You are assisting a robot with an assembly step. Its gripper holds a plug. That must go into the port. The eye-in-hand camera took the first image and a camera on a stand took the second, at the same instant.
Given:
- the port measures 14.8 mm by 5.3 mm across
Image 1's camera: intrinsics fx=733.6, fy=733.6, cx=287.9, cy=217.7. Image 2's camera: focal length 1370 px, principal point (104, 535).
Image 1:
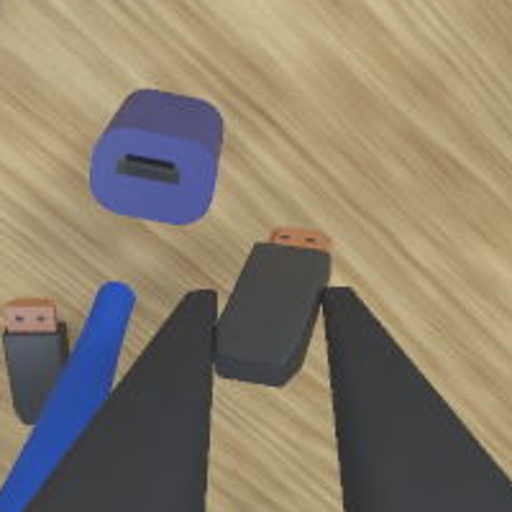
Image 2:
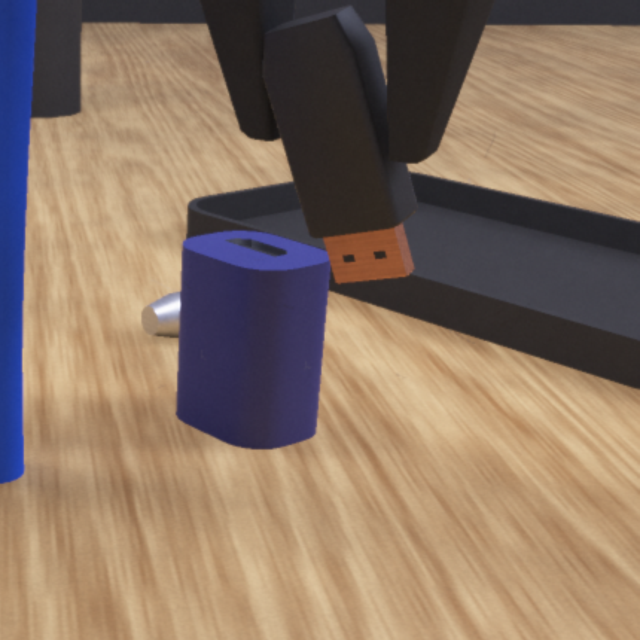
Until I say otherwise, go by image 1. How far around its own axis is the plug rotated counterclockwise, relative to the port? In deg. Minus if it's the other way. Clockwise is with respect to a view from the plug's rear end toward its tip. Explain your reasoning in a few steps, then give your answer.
Across its tip, its midline runs from (273, 231) to (331, 239)
Matched to the port, that would run from (273, 226) to (330, 244)
So it's rolled about 13° counterclockwise
Answer: 13
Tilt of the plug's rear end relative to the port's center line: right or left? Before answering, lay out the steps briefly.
Tip at (301, 235)
30 mm back along its center line: (267, 323)
If it were straight, that would be at (309, 301)
The difference has a component of 37.0 px left
At about 4.98 px/mm, that's 37.0 / 4.98 = 7.4 mm
Its rear end leans asin(7.4 / 30) = 14° that way, so its tip points right
Answer: Left
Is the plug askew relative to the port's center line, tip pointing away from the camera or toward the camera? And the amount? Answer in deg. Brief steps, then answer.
If it were straight, the plug would be seen about 26° from end-on
It's seen about 40° from end-on
Its rear end leans 40 - 26 = 14° away from the camera, so its tip points toward the camera
Answer: Toward, 14 degrees
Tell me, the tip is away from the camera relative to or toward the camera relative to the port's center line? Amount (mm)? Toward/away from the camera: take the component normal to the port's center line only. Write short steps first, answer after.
Image 1: tip at (301, 235), port at (148, 168)
Image 2: tip at (377, 275), port at (258, 246)
Let g be the gap along the axis, d the offset away from image 1's camera, and s the offset to the right in image 1
s ≈ 37.0 mm
In image 1 it looks 1.2 mm out along the axis: 0.38 g + 0.89 d - 0.27 s = 1.2
In image 2 it looks -3.9 mm out along the axis: 0.97 g - 0.18 d - 0.16 s = -3.9
Solving: g = 4.1 mm, d = 10.8 mm
Answer: Away, 10.8 mm
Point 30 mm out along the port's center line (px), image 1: (126, 222)
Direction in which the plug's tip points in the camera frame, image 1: [0.25, -0.58, 0.78]
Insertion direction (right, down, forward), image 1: [-0.03, -0.41, 0.91]
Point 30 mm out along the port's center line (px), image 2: (268, 85)
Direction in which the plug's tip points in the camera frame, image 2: [0.34, 0.86, 0.39]
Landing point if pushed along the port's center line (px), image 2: (375, 299)
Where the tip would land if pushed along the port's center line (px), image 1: (301, 227)
